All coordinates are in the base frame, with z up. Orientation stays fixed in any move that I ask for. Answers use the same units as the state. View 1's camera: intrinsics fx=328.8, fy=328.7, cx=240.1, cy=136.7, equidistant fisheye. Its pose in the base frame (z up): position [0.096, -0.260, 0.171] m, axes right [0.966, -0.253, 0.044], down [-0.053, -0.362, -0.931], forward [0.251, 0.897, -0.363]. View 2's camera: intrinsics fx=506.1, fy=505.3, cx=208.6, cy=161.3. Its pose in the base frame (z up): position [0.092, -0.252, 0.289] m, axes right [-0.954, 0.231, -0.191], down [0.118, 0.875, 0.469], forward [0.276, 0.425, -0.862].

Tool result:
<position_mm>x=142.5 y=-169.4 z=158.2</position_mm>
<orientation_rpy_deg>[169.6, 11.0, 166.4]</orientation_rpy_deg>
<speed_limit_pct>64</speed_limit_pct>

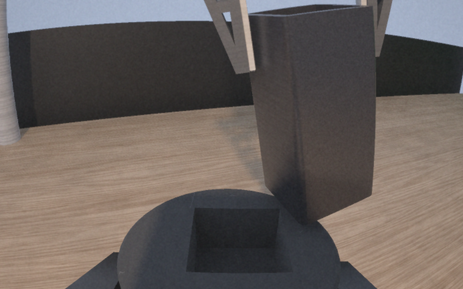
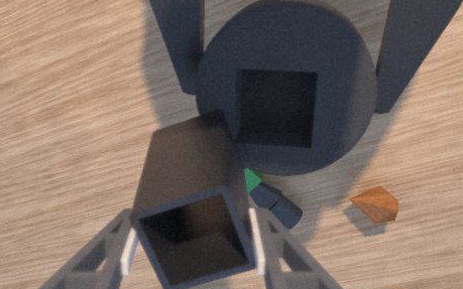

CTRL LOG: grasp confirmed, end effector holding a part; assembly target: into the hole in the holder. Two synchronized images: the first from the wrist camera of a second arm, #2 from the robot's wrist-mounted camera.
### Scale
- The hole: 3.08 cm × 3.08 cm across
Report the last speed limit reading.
64%
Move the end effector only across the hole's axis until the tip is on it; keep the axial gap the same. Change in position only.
x=-32.2 y=-11.3 z=-1.5
